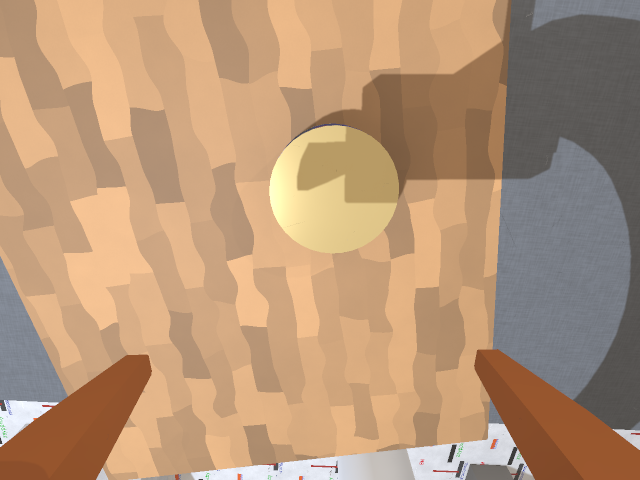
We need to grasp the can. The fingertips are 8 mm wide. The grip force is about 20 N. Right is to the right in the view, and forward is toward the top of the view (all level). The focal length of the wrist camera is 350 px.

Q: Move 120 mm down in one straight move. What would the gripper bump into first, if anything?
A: Nothing

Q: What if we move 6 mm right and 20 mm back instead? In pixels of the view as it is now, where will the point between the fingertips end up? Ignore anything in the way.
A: (331, 406)

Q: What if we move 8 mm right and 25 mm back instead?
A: (336, 416)

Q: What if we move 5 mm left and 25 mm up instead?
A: (297, 422)

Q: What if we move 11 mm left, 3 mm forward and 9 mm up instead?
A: (279, 371)

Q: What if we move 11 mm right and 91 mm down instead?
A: (333, 254)

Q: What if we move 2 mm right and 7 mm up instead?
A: (321, 375)

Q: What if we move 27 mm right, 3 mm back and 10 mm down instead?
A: (388, 346)

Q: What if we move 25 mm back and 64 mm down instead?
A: (313, 317)
